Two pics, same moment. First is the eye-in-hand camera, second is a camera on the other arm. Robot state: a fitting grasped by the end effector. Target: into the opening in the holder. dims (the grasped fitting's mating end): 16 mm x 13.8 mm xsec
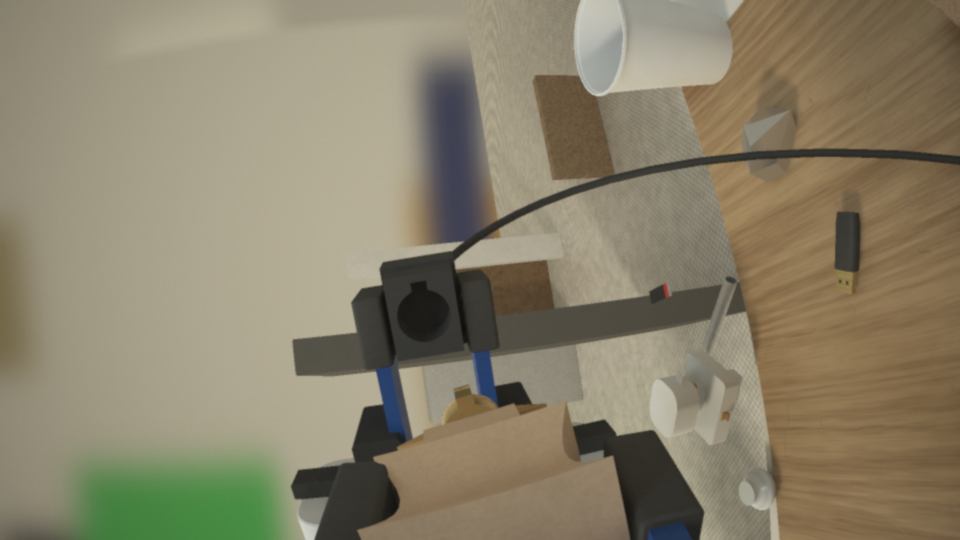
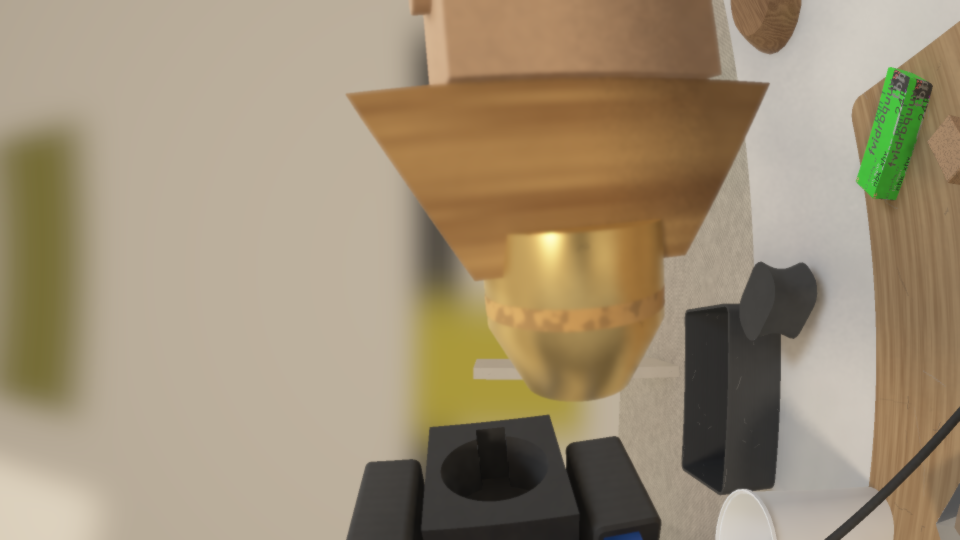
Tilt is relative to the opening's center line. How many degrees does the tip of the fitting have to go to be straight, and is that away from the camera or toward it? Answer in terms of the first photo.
5.3°, toward the camera
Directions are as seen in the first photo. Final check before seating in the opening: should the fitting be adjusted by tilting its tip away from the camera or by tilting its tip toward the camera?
It should be adjusted by tilting its tip 5.3° toward the camera.
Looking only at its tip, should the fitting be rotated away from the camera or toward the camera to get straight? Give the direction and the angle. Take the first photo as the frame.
Toward the camera, 5.3°
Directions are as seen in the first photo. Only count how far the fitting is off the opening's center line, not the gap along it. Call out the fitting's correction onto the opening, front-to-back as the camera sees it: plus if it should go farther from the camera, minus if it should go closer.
-20 mm
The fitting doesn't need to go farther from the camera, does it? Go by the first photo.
No, it doesn't.
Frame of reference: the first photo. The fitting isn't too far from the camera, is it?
Yes, it is.
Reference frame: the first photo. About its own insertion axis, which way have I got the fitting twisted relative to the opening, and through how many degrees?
Counterclockwise, through 6.9 degrees.
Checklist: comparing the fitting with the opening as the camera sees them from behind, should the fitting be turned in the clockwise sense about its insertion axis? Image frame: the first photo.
Yes
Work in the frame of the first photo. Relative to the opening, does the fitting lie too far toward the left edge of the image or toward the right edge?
It lies too far toward the right edge.
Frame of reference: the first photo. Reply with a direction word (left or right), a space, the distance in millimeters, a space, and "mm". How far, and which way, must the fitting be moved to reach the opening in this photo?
left 8 mm
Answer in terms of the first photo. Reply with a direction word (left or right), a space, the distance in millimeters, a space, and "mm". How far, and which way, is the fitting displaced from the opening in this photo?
right 8 mm
